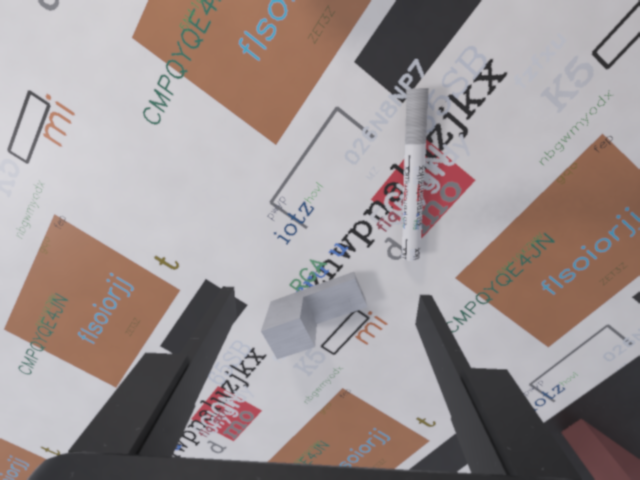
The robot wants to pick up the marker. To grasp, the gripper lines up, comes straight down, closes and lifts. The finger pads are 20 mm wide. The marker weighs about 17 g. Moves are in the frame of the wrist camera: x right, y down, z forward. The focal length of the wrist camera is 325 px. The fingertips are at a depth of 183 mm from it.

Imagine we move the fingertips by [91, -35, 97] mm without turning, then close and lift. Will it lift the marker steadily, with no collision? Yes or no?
No
